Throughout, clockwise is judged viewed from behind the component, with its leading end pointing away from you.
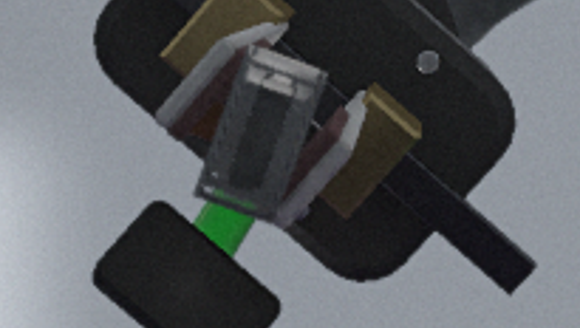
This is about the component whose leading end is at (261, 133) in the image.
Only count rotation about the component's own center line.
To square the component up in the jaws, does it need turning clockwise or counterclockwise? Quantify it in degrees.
20.8° counterclockwise

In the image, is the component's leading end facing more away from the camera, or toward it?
Toward

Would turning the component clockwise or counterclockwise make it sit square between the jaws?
Counterclockwise
